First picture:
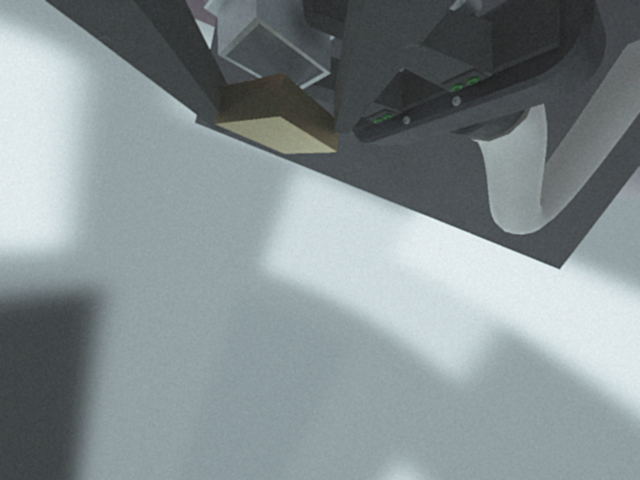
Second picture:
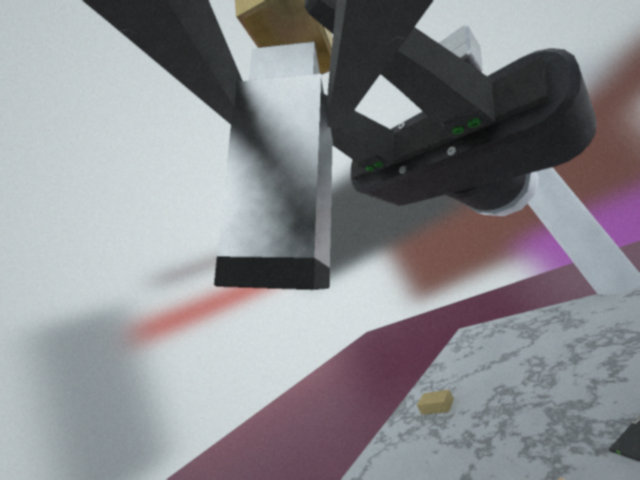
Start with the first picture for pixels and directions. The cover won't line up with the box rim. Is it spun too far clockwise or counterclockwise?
It's spun 13° too far clockwise.
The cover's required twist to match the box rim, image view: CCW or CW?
CCW
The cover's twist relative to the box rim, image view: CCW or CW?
CW
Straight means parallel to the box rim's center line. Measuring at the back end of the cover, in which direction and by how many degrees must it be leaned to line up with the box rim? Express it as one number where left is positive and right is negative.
-5°
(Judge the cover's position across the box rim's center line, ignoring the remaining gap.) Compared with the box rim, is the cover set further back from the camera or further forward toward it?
Further back
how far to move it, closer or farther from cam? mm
closer, 2.2 mm
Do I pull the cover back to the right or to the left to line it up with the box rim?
left
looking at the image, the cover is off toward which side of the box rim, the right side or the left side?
the right side
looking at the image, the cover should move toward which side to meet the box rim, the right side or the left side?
the left side
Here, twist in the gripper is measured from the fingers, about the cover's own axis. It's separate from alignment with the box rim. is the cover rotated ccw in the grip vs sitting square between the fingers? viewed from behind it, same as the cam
yes
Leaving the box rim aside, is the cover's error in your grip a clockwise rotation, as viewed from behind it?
No
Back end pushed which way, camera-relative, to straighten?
Toward the camera.
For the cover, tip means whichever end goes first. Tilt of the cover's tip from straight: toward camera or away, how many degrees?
Toward, 7°
